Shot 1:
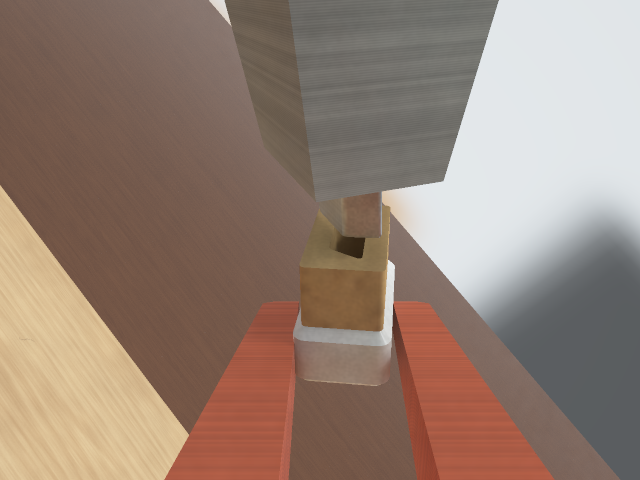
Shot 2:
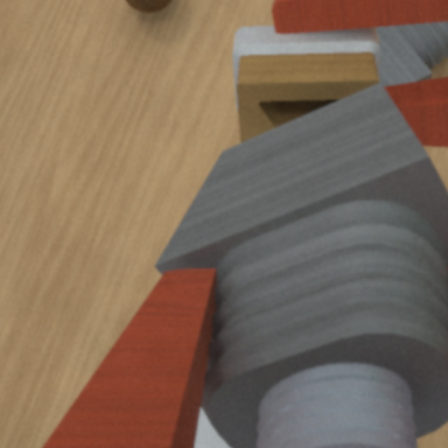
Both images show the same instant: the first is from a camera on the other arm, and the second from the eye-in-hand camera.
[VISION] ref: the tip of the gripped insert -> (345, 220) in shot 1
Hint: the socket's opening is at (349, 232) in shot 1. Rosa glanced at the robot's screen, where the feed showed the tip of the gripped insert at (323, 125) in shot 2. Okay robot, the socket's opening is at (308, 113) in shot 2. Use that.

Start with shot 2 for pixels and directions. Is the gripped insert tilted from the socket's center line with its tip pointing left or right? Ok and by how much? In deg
1° right
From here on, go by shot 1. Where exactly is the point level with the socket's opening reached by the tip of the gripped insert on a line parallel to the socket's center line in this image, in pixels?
(345, 239)
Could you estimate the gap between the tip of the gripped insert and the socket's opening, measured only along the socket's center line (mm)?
3.8
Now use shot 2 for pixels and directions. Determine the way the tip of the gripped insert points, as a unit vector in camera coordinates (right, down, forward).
[0.00, -0.60, 0.80]
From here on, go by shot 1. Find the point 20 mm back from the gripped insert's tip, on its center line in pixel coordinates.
(342, 108)
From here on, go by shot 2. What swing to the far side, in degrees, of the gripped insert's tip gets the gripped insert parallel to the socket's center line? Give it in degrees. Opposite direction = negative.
2
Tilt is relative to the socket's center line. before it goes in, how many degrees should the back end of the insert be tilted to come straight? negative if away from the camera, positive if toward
+2°
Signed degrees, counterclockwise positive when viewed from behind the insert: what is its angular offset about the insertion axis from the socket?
+27
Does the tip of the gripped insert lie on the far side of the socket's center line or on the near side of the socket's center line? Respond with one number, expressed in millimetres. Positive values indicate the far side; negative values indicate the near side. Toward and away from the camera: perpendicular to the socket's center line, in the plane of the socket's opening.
0.6
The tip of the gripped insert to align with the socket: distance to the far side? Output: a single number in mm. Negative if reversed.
-0.6
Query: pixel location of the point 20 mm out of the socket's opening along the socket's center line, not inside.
(311, 172)
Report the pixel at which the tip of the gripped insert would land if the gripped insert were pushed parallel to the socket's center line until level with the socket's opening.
(322, 115)
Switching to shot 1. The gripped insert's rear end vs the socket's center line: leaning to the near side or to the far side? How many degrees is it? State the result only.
1° to the far side
